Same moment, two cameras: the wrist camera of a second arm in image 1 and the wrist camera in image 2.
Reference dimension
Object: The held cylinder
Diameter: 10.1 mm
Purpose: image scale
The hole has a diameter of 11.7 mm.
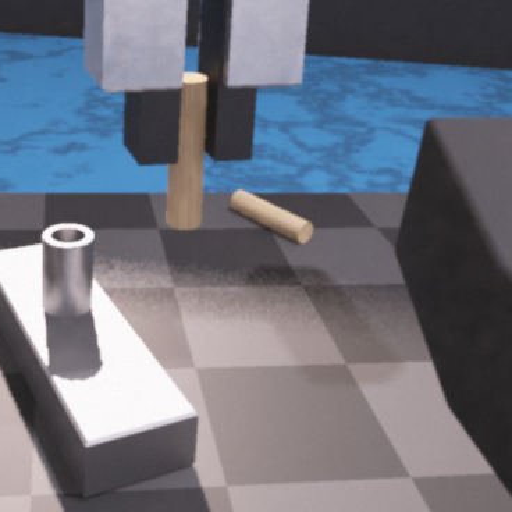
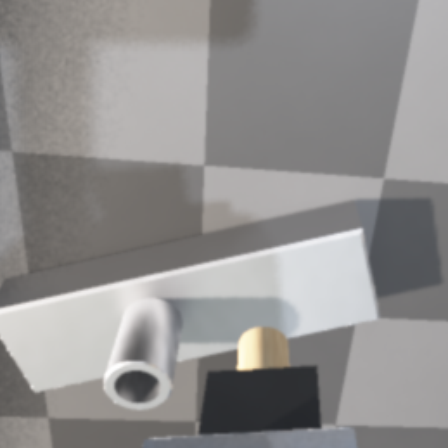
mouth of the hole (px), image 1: [68, 235]
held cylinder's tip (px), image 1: [183, 221]
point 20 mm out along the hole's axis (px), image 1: [69, 178]
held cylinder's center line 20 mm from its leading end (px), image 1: [186, 157]
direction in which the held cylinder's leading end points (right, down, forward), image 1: [-0.02, 0.96, 0.29]
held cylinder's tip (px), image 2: [263, 345]
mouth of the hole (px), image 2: [137, 387]
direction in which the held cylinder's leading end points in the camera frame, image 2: [-0.07, -0.51, 0.86]
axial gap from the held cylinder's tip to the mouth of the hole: 18.6 mm
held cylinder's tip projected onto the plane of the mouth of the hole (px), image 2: [263, 290]
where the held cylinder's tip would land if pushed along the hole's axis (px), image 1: [180, 279]
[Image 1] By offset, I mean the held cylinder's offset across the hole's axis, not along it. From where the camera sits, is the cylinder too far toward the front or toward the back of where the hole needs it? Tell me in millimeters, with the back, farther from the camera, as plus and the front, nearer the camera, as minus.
-26.3 mm
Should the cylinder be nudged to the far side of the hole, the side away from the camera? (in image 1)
Yes
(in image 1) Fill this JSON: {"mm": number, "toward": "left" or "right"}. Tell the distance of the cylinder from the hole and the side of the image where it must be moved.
{"mm": 35.2, "toward": "left"}
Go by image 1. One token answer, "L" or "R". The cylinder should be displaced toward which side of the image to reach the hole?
L
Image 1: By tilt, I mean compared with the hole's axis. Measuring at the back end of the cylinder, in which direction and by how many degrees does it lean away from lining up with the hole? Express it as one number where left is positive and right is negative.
+2°
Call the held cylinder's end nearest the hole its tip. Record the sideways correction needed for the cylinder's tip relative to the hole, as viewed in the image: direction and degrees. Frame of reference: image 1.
Left, 2°
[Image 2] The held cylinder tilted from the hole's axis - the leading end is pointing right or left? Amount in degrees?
0°
